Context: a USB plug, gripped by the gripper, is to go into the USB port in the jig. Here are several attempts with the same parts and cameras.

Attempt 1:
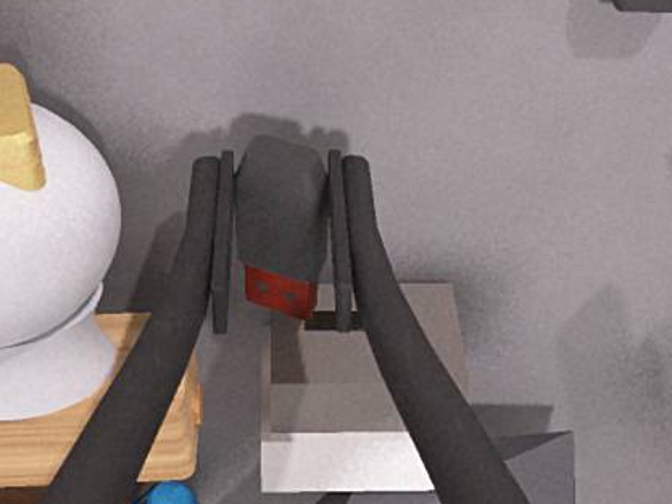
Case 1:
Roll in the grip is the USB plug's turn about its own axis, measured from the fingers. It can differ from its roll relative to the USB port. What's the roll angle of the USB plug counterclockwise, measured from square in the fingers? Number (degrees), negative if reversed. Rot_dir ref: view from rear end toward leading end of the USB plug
-23.3
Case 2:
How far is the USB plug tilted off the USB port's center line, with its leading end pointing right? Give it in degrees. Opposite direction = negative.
-0.5
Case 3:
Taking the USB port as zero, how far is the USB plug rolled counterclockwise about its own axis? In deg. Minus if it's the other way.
-23.3
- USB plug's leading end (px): (281, 302)
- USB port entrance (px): (337, 320)
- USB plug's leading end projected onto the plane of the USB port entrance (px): (281, 324)
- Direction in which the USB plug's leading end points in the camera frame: [-0.02, 0.72, 0.69]

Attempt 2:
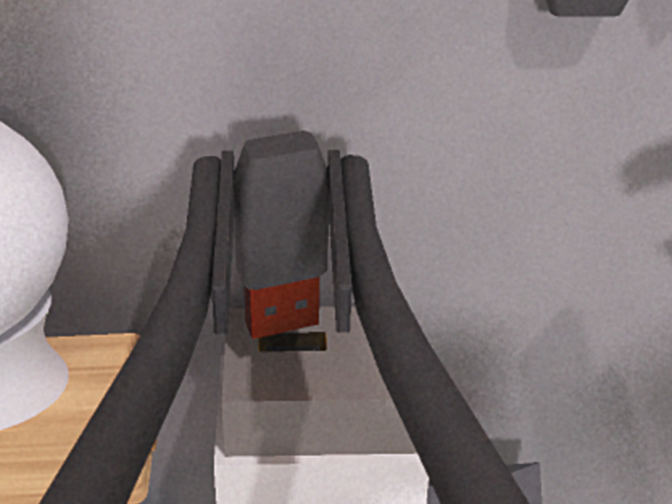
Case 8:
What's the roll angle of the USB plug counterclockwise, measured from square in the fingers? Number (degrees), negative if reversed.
16.4
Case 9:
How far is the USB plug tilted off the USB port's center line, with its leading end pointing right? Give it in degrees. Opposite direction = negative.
-0.3
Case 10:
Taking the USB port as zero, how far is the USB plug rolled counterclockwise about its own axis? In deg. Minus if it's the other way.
16.4
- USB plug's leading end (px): (282, 324)
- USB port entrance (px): (292, 341)
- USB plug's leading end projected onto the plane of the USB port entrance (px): (282, 358)
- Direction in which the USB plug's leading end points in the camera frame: [-0.01, 0.84, 0.55]

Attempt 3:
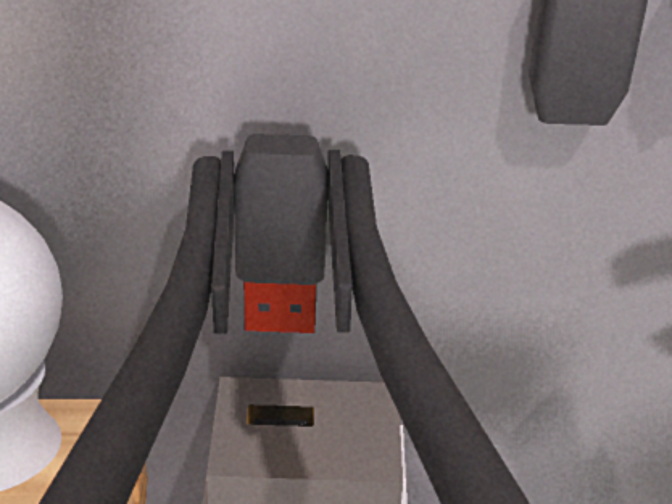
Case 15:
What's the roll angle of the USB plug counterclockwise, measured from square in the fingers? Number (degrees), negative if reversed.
-3.3
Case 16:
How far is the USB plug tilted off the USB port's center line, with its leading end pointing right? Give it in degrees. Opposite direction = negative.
-0.4
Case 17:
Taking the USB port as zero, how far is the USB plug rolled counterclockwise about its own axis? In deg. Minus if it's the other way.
0.0
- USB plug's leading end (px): (280, 323)
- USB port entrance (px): (280, 415)
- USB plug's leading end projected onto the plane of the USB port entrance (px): (280, 415)
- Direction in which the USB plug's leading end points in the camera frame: [-0.02, 0.84, 0.55]

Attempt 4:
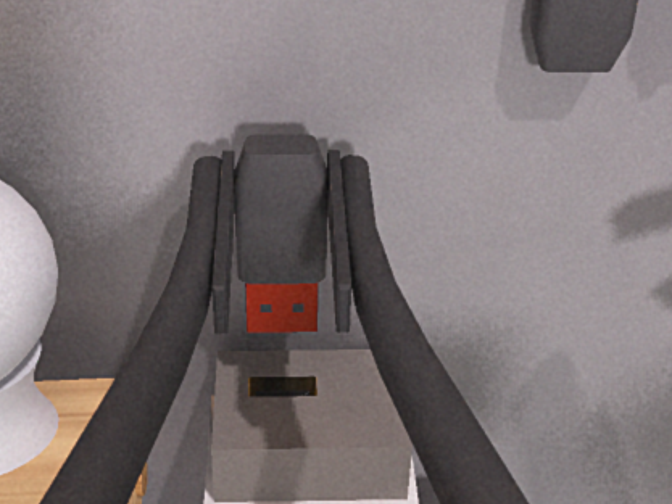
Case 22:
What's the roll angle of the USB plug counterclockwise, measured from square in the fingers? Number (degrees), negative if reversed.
0.0
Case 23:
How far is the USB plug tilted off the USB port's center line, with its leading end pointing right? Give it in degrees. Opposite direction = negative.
0.0
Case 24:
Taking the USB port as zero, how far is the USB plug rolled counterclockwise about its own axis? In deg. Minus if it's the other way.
0.0
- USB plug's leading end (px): (282, 324)
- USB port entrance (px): (282, 386)
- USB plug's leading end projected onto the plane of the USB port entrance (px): (282, 386)
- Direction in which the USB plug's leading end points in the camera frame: [-0.01, 0.84, 0.55]

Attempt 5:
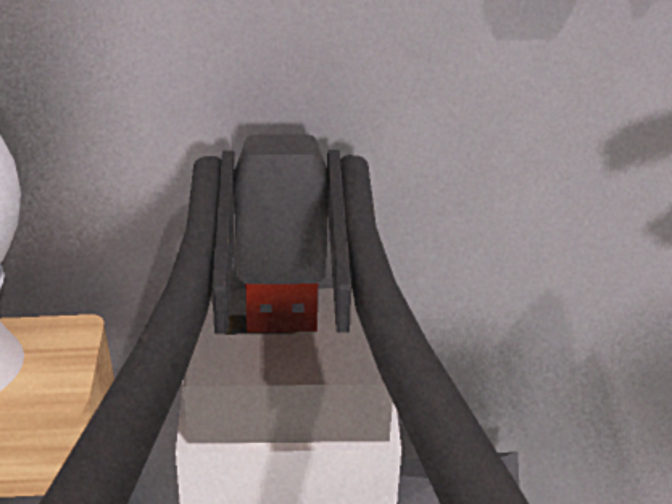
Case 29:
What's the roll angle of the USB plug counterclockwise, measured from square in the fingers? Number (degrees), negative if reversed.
0.0
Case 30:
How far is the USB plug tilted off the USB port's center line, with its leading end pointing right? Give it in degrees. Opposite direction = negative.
0.2
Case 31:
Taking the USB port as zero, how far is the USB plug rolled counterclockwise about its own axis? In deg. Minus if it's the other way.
0.0
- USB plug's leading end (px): (282, 324)
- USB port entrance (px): (259, 324)
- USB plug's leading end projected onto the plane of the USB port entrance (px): (282, 324)
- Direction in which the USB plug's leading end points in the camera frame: [-0.01, 0.84, 0.55]

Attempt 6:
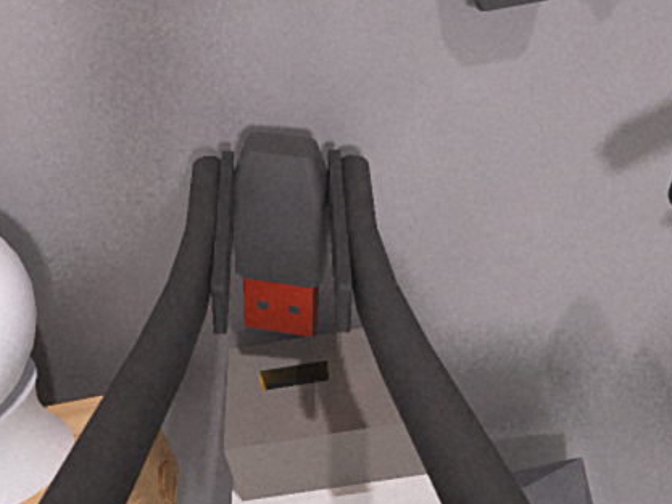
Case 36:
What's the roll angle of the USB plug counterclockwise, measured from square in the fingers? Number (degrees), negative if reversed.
-13.8
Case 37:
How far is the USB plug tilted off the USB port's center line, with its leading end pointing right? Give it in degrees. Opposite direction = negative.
-11.4
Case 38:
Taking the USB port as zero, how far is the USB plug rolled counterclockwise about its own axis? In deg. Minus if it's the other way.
-13.8
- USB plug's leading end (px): (281, 324)
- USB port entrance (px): (293, 375)
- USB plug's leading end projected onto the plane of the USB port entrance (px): (294, 367)
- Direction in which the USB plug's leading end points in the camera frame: [-0.01, 0.84, 0.55]

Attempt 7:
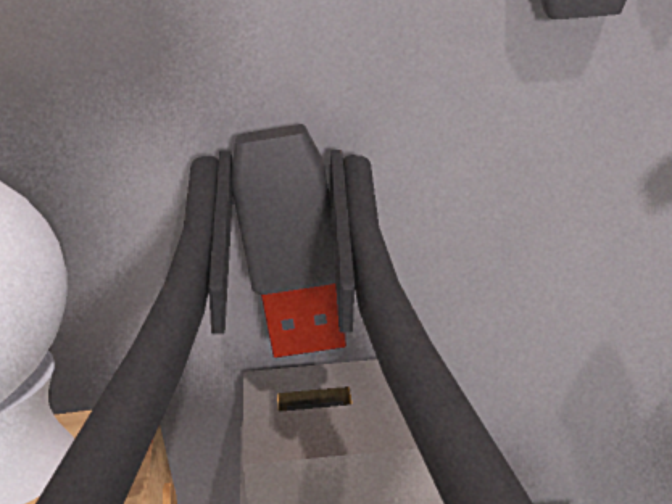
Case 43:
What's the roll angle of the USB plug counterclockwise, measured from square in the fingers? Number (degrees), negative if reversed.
-1.4
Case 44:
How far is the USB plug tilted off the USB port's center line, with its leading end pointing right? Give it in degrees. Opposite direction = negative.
4.8
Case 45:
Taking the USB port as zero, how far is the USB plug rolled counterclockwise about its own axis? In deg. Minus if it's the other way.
-1.8
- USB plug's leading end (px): (310, 346)
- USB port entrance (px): (314, 398)
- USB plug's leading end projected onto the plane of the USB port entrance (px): (314, 398)
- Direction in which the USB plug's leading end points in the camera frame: [0.17, 0.94, 0.29]

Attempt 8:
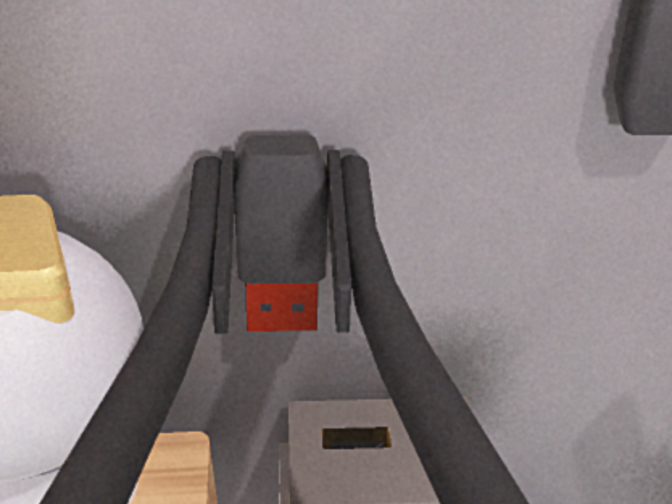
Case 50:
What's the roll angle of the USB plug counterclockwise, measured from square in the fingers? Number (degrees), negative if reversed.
0.0
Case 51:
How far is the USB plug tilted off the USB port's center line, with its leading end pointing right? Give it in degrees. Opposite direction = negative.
0.0
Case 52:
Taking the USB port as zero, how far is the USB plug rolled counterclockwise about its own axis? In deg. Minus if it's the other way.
-1.0
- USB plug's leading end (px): (282, 322)
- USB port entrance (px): (356, 438)
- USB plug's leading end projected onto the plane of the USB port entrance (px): (282, 417)
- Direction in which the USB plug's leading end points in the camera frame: [-0.01, 0.83, 0.56]
